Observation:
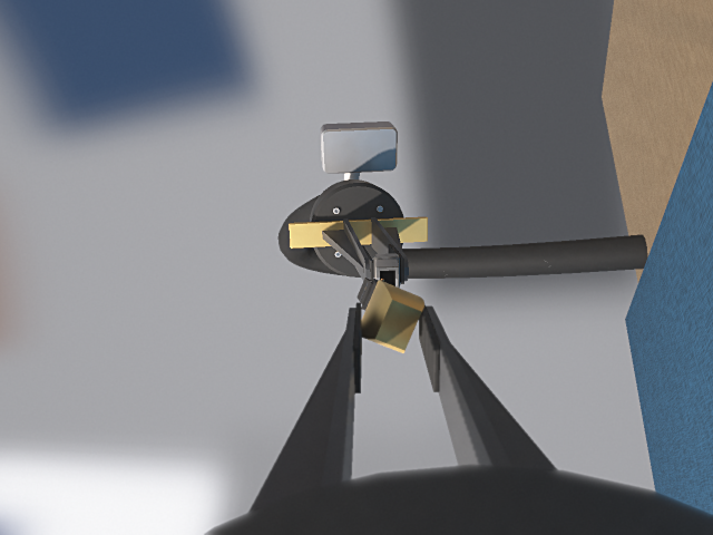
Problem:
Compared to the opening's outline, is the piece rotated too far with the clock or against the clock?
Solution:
with
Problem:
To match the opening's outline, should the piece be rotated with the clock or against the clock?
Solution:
against
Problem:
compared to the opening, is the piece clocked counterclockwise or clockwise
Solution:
clockwise
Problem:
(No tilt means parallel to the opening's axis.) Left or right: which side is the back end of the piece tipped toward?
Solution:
Right
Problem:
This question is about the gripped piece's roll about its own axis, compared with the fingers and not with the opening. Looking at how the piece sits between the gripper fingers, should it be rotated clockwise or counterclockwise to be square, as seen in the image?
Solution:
Counterclockwise
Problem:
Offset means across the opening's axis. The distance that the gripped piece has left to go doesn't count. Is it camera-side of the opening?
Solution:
Yes.
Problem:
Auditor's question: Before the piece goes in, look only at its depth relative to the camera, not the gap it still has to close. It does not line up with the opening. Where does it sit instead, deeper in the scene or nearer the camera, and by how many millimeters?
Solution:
Nearer the camera, 1.1 mm
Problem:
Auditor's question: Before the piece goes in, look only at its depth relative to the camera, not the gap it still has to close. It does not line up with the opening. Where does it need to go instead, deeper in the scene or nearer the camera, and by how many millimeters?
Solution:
Deeper in the scene, 1.1 mm
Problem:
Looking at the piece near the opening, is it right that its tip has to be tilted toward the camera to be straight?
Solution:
Yes
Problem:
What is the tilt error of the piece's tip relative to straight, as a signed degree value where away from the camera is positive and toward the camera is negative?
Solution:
+6.3°
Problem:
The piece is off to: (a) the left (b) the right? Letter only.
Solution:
a
